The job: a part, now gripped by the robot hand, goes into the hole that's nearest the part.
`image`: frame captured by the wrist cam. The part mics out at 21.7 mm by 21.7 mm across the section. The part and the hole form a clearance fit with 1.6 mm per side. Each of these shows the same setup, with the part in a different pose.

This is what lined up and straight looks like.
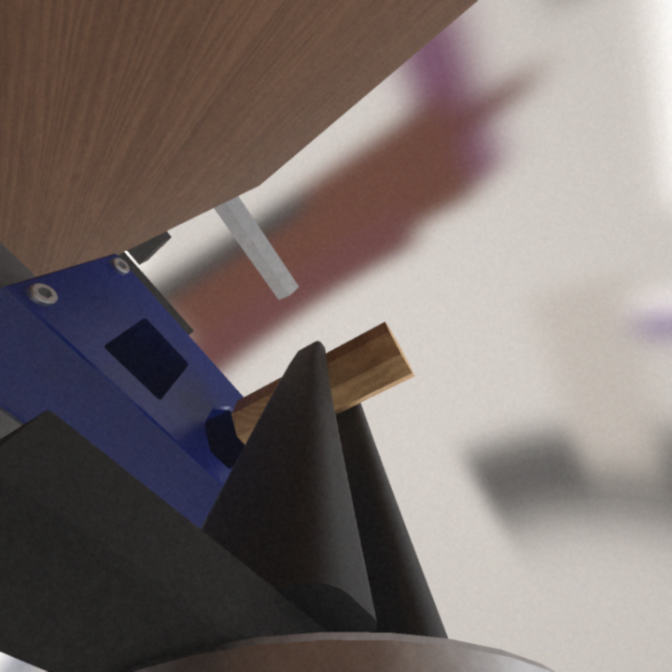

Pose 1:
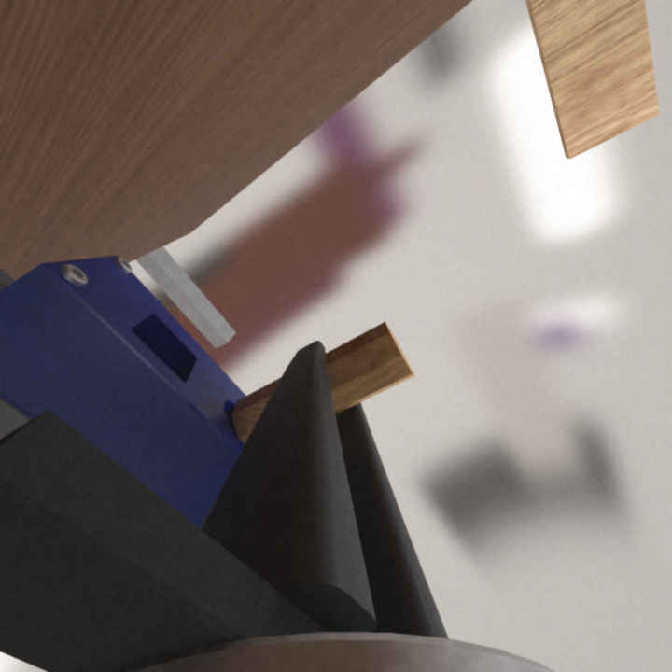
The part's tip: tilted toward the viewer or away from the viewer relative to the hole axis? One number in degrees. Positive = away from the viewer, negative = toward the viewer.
13.2
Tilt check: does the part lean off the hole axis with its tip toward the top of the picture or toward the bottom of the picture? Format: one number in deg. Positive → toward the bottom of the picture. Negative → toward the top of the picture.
-7.7
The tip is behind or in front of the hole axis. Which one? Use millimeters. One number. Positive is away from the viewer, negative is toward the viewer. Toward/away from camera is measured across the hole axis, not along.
-3.2
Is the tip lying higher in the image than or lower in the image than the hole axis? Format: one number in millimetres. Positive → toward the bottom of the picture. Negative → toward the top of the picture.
1.5
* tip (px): (250, 424)
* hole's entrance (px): (245, 424)
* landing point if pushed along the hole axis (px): (244, 429)

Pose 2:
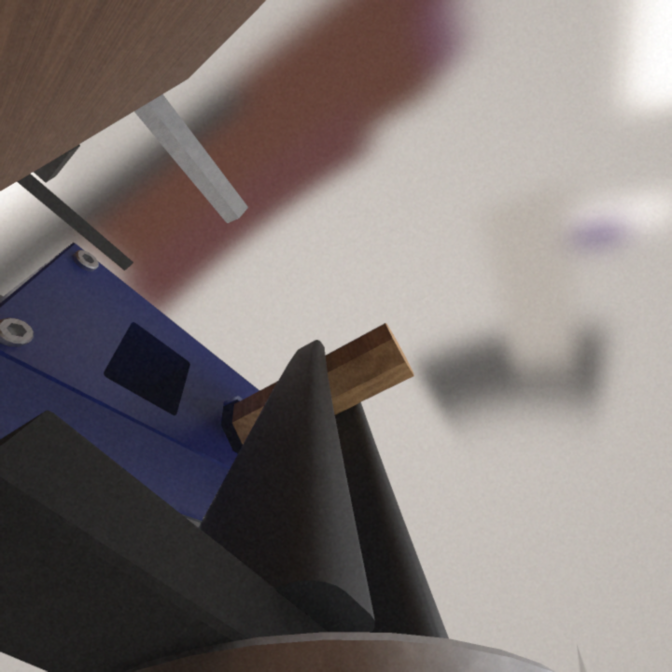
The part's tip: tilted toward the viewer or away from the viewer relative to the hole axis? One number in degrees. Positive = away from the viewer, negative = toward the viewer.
0.1
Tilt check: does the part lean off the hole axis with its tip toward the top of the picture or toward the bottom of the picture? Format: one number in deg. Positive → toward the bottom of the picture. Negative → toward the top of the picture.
0.1
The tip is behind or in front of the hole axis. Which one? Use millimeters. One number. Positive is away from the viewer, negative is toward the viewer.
0.4
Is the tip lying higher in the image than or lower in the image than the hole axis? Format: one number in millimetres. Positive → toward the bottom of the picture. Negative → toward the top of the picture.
0.3
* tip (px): (251, 425)
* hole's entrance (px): (245, 427)
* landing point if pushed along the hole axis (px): (246, 427)

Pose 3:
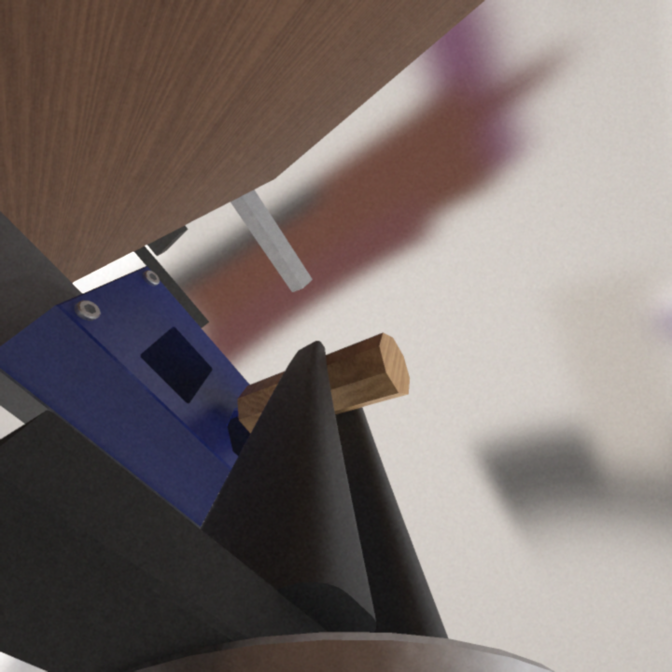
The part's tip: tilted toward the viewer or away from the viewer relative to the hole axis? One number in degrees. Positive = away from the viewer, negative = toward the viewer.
12.5
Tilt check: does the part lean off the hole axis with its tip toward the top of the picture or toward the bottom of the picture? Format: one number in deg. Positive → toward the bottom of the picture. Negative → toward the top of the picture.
-6.2
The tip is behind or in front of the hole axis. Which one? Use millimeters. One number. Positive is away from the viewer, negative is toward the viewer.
-0.4
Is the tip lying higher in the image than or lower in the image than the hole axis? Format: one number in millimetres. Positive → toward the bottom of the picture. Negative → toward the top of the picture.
-9.4
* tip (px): (257, 409)
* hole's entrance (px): (249, 435)
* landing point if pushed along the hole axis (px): (241, 417)

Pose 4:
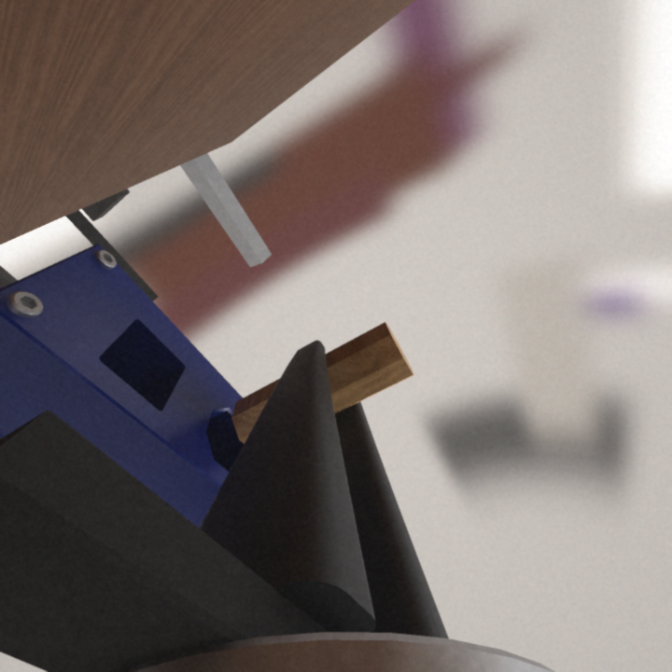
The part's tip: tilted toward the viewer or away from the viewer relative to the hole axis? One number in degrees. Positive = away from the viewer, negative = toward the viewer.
2.6
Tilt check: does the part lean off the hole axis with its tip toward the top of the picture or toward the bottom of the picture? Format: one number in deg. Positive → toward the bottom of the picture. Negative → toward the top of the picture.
2.4
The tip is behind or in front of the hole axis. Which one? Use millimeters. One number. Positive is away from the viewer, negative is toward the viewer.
2.6
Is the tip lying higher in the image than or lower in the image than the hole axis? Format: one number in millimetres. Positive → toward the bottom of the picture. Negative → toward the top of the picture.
-1.9
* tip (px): (250, 424)
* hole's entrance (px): (230, 439)
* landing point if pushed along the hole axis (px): (232, 433)

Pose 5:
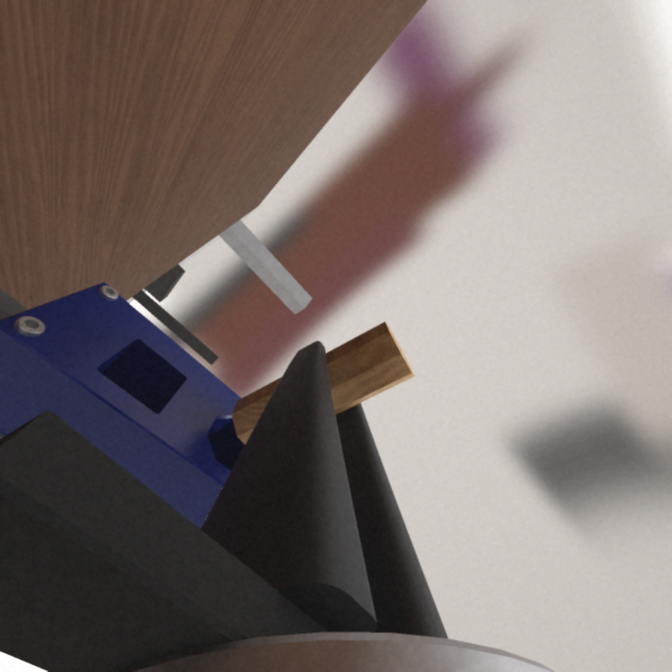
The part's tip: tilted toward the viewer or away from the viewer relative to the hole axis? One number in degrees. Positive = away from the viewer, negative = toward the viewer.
-3.1
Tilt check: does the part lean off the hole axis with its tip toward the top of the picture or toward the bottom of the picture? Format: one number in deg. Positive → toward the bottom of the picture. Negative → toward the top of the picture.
-9.1
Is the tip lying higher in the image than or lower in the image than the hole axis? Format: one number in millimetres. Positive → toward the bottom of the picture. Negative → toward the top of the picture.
-2.4
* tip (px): (250, 424)
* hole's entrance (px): (236, 443)
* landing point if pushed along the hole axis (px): (233, 438)

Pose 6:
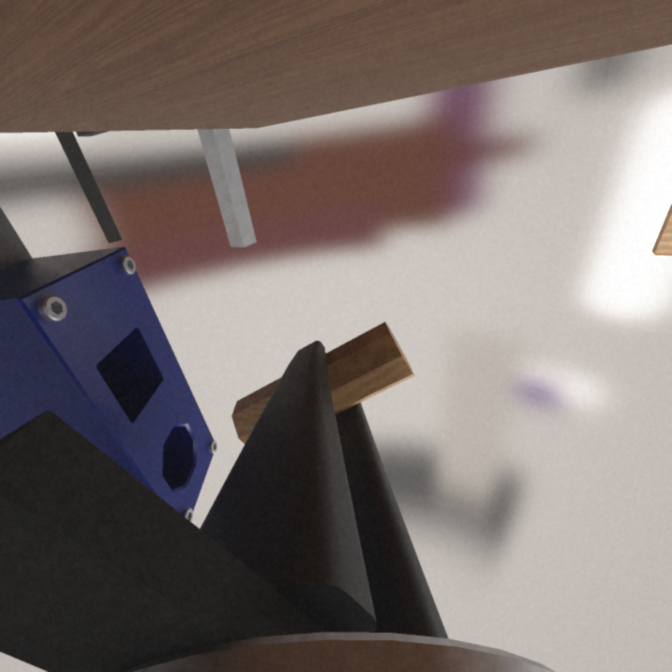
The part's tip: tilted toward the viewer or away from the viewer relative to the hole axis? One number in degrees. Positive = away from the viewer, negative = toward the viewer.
17.0
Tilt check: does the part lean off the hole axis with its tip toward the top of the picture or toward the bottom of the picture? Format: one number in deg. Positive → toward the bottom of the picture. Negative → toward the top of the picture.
17.3
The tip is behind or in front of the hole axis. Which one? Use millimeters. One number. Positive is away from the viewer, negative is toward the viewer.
-6.4
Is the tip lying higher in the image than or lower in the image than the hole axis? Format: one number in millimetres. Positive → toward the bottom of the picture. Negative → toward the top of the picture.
-9.4
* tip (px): (250, 424)
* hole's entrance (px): (181, 455)
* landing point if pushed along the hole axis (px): (173, 433)

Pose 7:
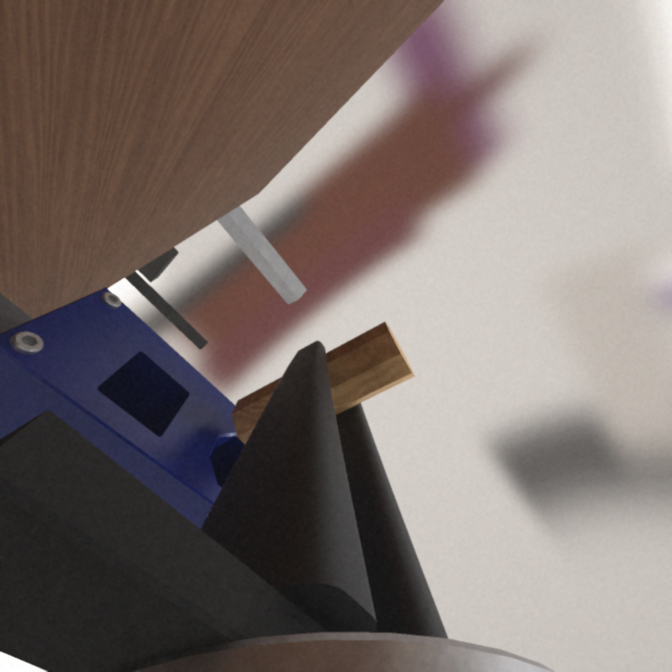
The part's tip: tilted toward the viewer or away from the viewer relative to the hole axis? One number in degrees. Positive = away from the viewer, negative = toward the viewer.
-2.7
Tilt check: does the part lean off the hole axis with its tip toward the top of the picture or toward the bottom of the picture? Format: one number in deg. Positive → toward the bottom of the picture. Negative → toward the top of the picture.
-4.7
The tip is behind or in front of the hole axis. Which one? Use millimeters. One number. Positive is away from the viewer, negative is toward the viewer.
3.8
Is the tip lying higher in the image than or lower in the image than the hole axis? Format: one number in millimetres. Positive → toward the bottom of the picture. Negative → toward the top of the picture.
-10.9
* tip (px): (250, 424)
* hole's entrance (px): (238, 464)
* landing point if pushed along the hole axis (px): (231, 437)
